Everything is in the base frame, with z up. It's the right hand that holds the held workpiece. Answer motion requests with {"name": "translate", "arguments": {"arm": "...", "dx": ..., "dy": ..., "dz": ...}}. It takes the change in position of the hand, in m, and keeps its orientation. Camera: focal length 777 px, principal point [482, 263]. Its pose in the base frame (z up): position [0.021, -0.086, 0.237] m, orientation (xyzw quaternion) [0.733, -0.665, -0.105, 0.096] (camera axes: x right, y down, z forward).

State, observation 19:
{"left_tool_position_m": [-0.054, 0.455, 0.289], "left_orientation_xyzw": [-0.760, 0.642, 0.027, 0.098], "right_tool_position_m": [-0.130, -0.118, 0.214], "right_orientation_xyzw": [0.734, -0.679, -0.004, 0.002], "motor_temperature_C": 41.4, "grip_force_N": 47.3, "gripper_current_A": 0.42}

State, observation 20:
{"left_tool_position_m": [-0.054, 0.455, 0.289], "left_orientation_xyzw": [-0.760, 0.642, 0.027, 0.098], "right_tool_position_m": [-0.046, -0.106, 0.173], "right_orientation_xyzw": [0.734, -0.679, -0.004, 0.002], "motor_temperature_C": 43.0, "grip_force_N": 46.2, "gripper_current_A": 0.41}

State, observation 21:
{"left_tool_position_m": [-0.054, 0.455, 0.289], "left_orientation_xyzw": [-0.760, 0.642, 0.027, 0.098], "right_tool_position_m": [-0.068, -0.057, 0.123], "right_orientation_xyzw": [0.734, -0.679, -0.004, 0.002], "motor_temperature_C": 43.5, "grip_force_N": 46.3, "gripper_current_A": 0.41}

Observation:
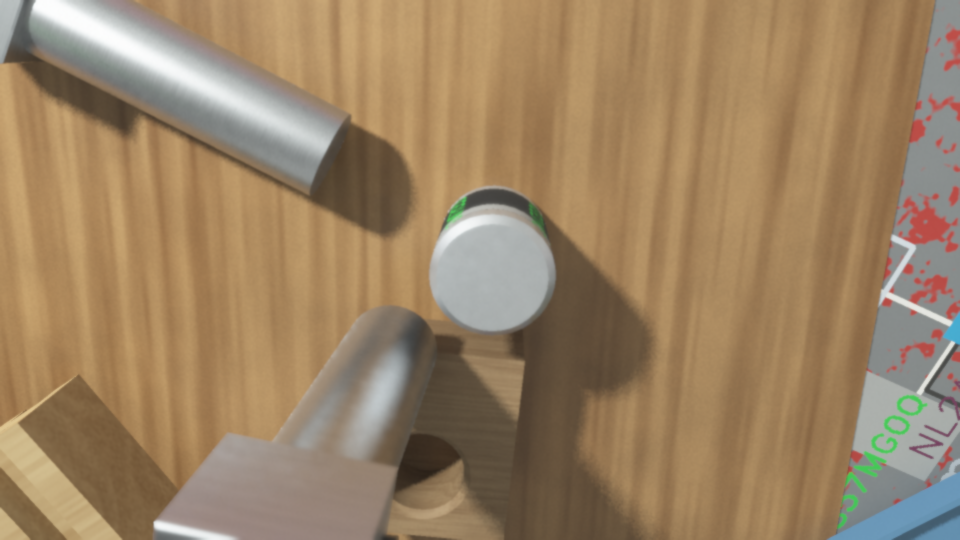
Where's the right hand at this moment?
[-0.068, -0.057, 0.123]
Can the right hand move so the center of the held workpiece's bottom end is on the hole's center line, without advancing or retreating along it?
{"name": "translate", "arguments": {"arm": "right", "dx": -0.043, "dy": -0.011, "dz": 0.000}}
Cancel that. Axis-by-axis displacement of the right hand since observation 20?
[-0.022, 0.049, -0.050]
